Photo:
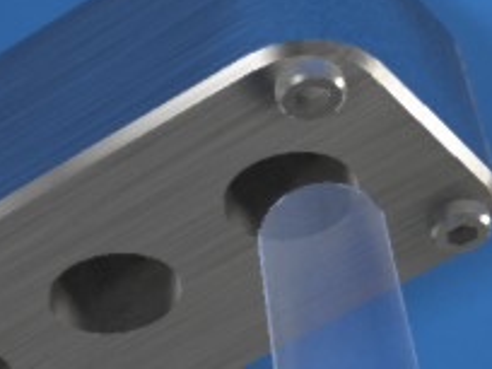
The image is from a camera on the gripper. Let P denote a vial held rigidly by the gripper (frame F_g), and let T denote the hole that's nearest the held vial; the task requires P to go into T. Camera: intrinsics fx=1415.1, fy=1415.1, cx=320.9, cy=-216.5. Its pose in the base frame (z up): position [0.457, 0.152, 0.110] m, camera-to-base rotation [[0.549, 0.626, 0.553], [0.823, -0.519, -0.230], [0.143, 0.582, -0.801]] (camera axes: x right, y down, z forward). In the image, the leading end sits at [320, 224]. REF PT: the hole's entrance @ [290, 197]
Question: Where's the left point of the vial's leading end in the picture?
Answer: [264, 234]
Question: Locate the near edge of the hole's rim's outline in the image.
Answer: [283, 153]
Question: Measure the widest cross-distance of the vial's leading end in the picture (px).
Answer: 115 px
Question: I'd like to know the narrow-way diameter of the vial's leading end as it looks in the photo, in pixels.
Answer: 80 px
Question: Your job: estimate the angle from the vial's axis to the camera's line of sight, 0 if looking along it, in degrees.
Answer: 48°
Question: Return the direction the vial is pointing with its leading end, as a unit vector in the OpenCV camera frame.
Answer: [-0.13, -0.49, 0.86]
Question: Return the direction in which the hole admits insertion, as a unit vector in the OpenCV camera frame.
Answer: [-0.14, -0.58, 0.80]
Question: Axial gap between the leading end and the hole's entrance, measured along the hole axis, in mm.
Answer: 8.2 mm
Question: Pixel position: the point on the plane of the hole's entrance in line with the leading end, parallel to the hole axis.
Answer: [307, 147]
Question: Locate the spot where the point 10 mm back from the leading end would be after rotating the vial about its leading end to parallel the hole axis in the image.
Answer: [339, 331]
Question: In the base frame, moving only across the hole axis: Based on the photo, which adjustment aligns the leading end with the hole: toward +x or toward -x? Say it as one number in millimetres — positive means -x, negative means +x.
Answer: -4.6
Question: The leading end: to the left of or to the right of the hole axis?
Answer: Right
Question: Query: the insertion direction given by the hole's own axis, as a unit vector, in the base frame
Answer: [0.00, 0.00, -1.00]
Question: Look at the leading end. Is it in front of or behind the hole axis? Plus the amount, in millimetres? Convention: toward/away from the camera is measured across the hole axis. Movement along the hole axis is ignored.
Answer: In front, 6.4 mm
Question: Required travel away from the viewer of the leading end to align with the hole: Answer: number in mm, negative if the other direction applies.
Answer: +6.4
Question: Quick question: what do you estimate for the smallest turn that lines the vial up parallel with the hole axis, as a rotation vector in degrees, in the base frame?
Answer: [3, 5, 0]
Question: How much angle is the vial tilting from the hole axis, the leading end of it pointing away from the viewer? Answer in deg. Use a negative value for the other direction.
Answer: +6
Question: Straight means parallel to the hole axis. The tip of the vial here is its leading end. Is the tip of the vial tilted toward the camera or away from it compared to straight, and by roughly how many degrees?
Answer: Away from the camera, 6°
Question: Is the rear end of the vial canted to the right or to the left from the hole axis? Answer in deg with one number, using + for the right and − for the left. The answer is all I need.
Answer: 0
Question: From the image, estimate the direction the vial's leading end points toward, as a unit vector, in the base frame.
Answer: [0.09, -0.05, -0.99]
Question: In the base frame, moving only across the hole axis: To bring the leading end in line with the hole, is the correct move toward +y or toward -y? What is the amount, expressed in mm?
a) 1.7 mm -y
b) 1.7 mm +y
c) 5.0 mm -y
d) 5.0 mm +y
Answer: c
